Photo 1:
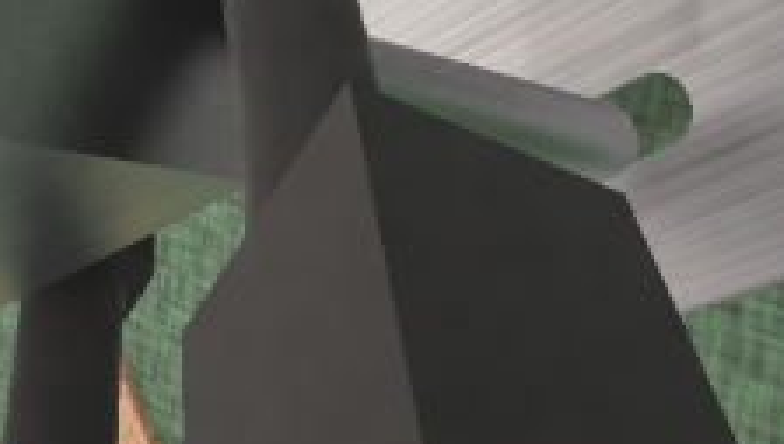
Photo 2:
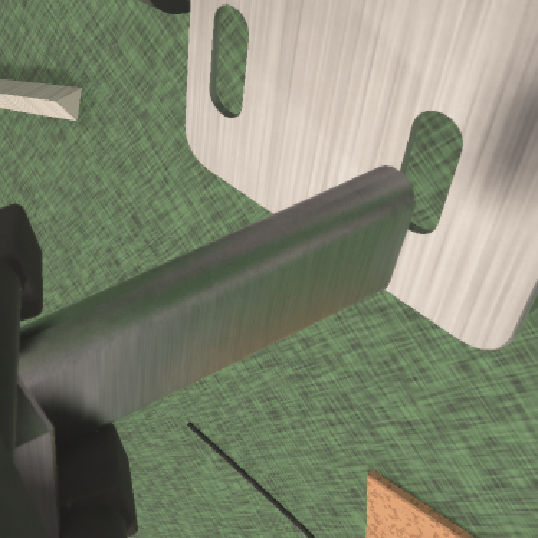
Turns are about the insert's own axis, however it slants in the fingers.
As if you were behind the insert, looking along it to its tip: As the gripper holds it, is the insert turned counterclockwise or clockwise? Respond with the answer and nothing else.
clockwise

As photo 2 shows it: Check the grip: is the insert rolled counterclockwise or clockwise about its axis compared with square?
clockwise
